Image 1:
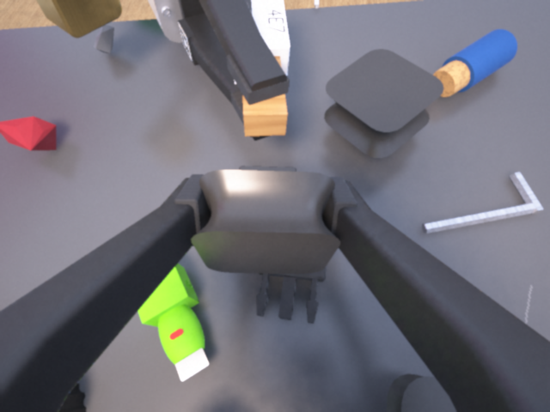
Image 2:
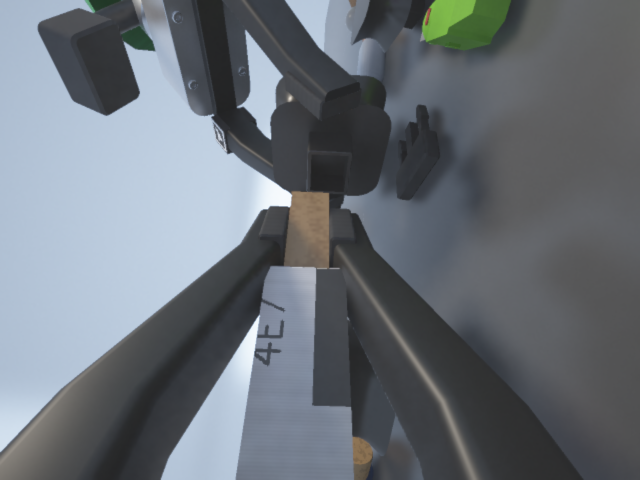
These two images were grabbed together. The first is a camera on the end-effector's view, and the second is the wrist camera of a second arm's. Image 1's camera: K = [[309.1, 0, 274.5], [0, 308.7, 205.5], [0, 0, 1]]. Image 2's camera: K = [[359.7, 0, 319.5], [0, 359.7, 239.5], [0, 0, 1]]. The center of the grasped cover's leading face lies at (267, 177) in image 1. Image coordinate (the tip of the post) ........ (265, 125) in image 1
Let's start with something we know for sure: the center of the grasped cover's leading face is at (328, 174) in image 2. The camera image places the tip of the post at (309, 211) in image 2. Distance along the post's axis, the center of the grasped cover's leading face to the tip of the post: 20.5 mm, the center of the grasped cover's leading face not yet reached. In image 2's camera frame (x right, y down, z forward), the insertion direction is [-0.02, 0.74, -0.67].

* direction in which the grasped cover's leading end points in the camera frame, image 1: [0.01, -0.89, 0.45]
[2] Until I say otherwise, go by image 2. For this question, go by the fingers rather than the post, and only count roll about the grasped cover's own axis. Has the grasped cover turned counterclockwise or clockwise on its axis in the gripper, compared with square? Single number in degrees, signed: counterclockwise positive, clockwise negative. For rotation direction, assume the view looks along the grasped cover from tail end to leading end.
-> -0.7
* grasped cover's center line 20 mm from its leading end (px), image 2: (328, 141)
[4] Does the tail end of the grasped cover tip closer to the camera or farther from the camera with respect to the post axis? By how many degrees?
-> 4.8° closer
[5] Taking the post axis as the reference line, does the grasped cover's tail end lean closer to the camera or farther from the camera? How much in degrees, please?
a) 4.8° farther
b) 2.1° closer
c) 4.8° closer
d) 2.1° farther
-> c
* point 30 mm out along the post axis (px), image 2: (312, 159)
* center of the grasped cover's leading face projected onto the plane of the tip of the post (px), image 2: (328, 211)
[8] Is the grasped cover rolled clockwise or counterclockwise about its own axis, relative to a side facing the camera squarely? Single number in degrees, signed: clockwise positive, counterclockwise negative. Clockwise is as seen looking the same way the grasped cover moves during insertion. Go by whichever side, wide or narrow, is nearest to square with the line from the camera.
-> -3.5
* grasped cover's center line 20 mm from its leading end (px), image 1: (266, 225)
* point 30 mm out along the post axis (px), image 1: (270, 191)
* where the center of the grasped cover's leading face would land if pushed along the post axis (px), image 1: (264, 136)
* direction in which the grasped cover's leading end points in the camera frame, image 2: [-0.02, 0.79, -0.61]
